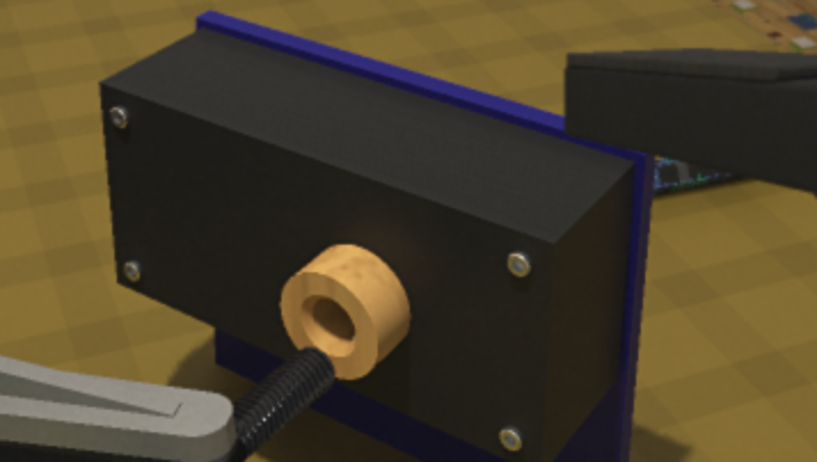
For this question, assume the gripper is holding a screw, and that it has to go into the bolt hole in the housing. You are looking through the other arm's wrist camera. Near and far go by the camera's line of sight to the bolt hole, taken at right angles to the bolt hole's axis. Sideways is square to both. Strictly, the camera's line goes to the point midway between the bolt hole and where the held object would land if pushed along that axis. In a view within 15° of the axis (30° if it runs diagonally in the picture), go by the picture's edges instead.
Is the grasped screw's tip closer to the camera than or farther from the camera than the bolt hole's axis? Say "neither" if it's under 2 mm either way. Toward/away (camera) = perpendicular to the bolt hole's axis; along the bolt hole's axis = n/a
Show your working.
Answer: Tip at (317, 366), bolt hole at (328, 325)
Gap along the axis ≈ 7.7 mm
Pushed straight in, it lands at (345, 341)
Its miss has a component of 2.6 px closer to the camera
Scale that way ≈ 3.88 px/mm
Offset = 2.6 / 3.88 = 0.7 mm
So: neither
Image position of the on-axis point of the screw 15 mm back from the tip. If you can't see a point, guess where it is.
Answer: (258, 415)
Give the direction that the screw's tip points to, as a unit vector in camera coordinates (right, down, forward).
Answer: [0.56, -0.29, 0.78]
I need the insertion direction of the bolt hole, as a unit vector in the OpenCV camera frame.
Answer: [0.55, -0.32, 0.77]
